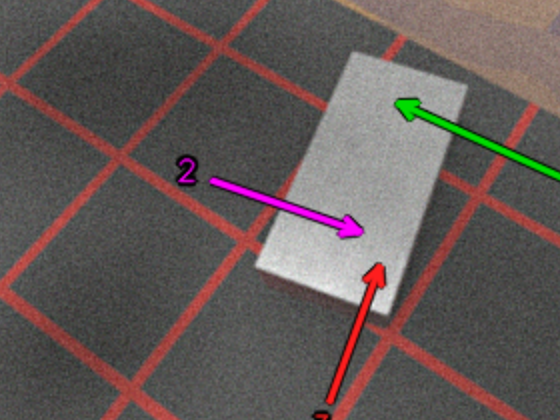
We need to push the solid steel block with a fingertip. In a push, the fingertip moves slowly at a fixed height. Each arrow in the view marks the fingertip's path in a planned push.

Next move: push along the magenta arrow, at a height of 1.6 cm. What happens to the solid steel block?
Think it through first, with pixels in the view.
The push goes from (212, 180) to (359, 231).
In the view, it goes mostly right.
The center of mass is at (368, 184). Projected to the push's height, it's at (368, 177).
The push's line passes below the center of mass.
Pushing right, below the center of mass, turns it counterclockwise.
Answer: It slides, and turns counterclockwise by about 40° (seen from above).
